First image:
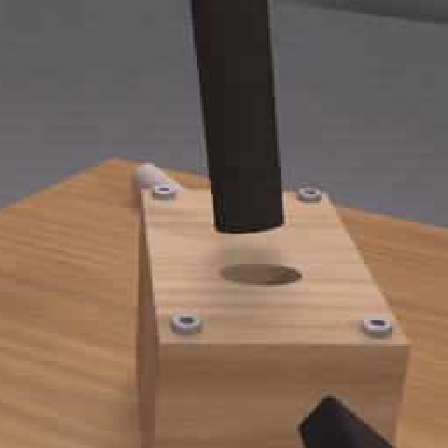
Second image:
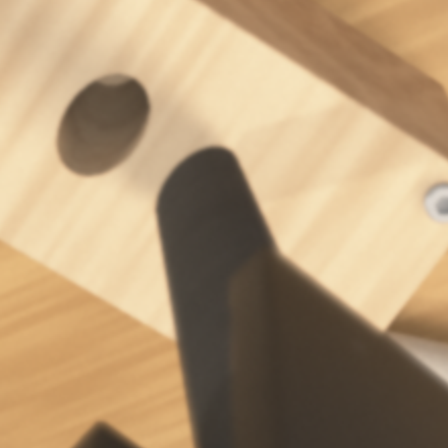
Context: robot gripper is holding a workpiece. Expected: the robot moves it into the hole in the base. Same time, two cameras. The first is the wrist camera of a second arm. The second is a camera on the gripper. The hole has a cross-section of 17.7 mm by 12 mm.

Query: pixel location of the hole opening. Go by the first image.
[260, 274]
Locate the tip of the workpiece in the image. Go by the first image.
[249, 225]
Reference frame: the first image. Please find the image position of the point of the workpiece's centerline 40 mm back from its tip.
[232, 43]
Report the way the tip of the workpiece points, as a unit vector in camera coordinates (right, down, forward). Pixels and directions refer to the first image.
[0.13, 0.85, 0.51]
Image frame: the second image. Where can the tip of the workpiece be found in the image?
[197, 190]
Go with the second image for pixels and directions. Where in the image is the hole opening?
[103, 125]
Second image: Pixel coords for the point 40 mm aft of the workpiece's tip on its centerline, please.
[224, 281]
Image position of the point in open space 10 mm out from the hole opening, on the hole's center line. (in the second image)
[97, 150]
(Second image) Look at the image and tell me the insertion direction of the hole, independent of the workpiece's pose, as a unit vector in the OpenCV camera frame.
[0.00, -0.32, 0.95]
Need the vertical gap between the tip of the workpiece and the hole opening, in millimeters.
4.9 mm
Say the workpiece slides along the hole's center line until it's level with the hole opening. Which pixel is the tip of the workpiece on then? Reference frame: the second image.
[198, 177]
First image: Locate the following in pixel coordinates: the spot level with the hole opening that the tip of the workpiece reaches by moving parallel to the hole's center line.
[247, 245]
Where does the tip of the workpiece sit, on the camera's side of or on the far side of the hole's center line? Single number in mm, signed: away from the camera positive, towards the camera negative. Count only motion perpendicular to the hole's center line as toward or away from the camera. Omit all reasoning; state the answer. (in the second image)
6.2
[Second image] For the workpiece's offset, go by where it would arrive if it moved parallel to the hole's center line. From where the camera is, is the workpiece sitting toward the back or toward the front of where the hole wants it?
back
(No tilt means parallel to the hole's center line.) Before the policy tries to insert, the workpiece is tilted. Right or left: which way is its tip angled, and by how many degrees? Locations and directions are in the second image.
Left, 4 degrees
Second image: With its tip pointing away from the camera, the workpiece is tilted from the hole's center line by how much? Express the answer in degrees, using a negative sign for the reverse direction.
9
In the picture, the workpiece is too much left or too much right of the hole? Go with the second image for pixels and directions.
Too much right
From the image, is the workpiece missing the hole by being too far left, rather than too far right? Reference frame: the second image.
No
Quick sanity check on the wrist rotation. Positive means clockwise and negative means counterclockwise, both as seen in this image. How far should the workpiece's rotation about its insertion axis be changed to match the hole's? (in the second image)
-7°
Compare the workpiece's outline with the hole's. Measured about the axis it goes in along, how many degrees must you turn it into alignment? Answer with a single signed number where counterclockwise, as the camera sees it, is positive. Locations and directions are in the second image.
+7 degrees
